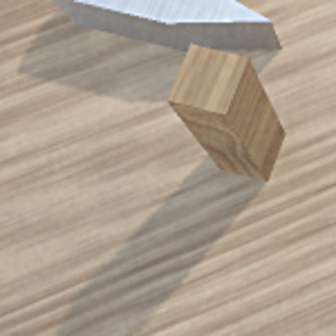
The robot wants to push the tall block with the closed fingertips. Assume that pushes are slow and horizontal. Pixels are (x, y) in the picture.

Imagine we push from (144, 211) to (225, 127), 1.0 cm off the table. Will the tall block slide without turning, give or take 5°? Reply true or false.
false
